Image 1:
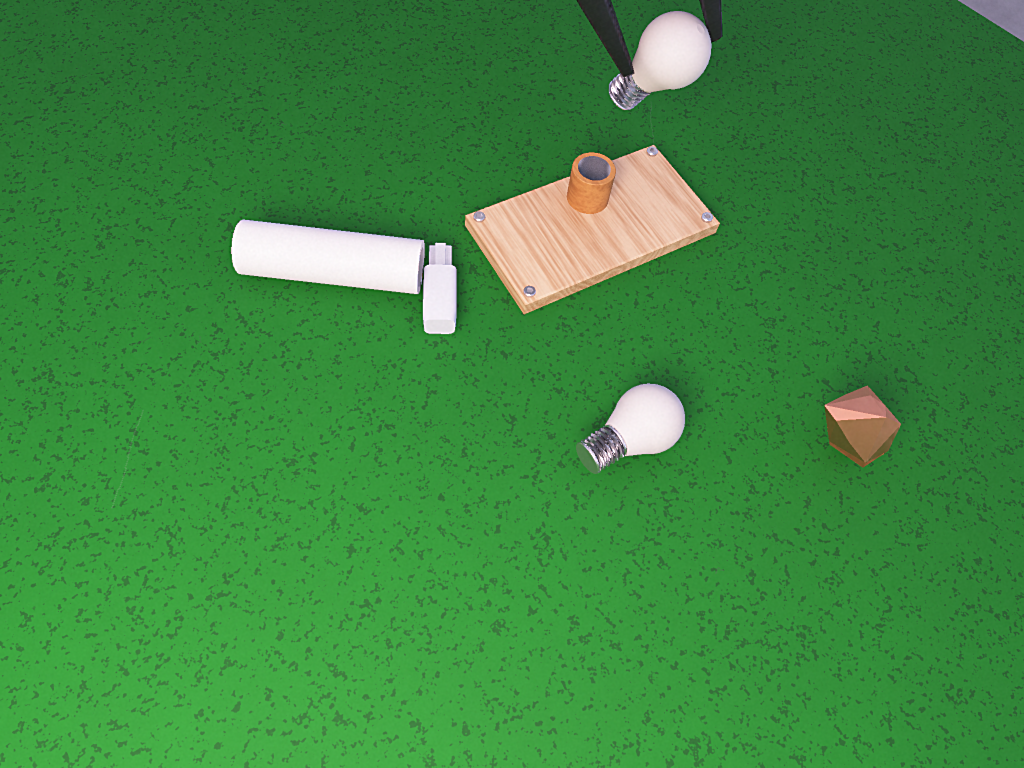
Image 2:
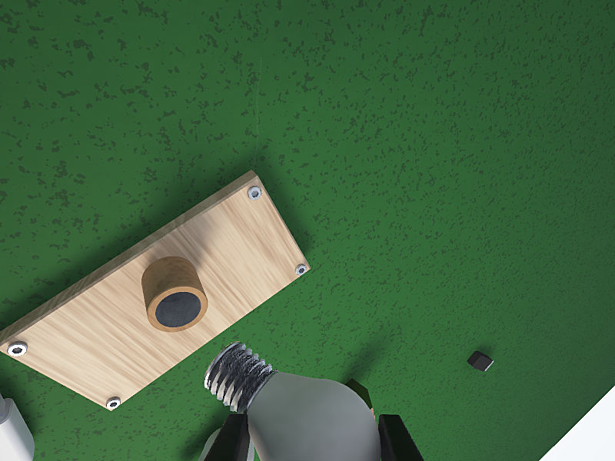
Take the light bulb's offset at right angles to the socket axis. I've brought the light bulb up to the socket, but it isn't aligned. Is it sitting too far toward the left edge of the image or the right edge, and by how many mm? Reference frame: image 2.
The right edge, 8 mm

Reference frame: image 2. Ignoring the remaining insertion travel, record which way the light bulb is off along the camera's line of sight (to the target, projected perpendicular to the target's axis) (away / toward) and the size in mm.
Toward, 8 mm

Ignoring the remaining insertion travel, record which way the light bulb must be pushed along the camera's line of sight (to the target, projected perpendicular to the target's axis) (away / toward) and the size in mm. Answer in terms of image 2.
Away, 8 mm

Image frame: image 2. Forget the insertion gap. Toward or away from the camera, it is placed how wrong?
Too much toward the camera

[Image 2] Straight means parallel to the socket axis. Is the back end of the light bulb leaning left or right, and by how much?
Right, 27°

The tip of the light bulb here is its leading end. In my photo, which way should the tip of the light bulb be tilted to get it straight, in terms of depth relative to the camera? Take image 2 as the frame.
Away from the camera

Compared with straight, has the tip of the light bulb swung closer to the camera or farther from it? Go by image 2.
closer

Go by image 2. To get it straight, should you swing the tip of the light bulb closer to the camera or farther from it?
farther
